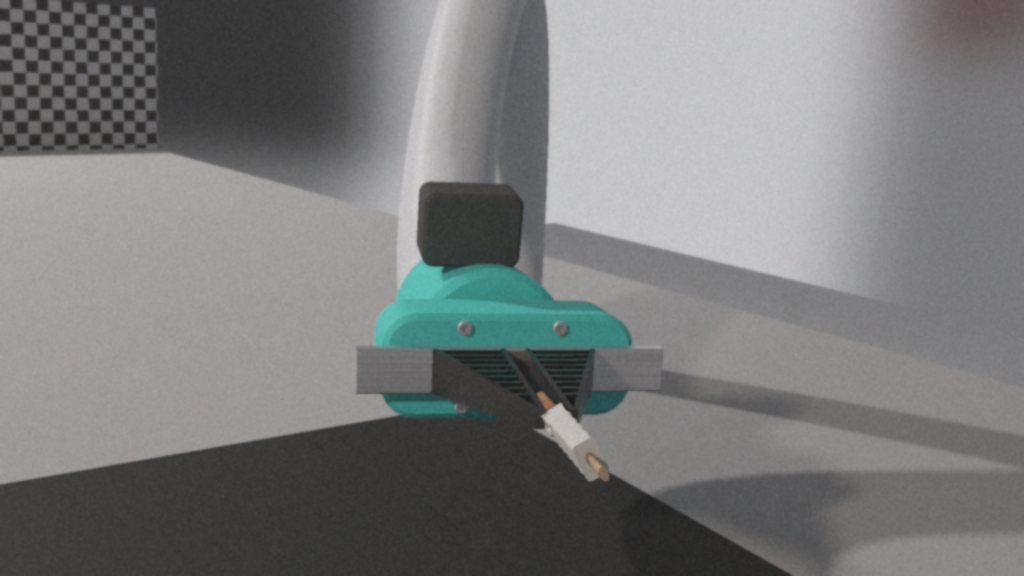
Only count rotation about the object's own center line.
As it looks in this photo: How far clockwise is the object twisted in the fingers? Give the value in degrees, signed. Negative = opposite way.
-30
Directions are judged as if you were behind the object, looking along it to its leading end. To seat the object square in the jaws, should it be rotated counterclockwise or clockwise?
counterclockwise
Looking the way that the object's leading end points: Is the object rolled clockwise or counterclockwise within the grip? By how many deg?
clockwise, 30°
